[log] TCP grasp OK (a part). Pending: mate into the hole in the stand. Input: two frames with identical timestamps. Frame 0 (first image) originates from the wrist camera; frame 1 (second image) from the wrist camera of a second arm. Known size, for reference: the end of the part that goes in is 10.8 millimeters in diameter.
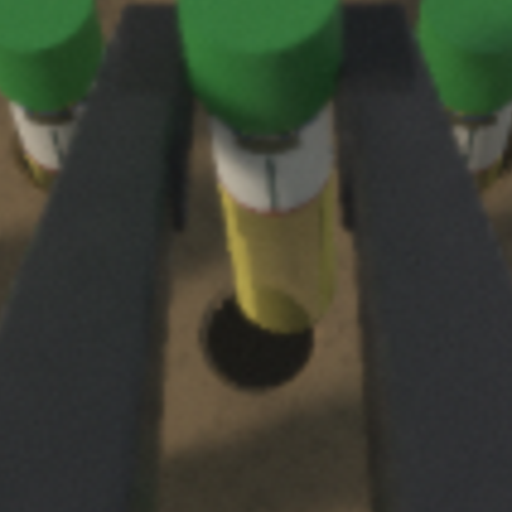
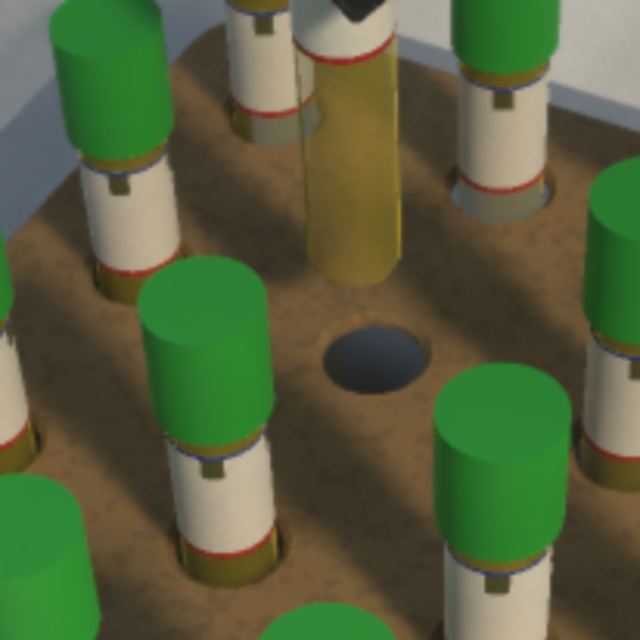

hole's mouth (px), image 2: [372, 352]
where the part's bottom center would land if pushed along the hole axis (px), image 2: [358, 336]

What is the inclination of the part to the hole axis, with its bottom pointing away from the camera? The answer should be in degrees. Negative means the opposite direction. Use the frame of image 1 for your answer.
-1
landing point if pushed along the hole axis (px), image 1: [287, 326]

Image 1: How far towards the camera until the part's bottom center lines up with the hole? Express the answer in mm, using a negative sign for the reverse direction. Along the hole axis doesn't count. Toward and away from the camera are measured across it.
1
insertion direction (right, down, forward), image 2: [0.08, 0.61, 0.79]
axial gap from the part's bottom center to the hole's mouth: 13 mm
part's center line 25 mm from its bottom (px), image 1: [277, 194]
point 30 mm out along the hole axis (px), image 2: [366, 158]
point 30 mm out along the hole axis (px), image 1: [254, 237]
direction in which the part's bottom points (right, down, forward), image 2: [0.09, 0.59, 0.80]
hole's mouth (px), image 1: [260, 334]

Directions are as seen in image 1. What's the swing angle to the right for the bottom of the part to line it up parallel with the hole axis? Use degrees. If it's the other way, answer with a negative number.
-1

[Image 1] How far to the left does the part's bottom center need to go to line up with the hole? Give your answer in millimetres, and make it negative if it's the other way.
3
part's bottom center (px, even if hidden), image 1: [286, 287]
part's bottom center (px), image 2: [355, 257]
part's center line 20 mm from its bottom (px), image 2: [348, 125]
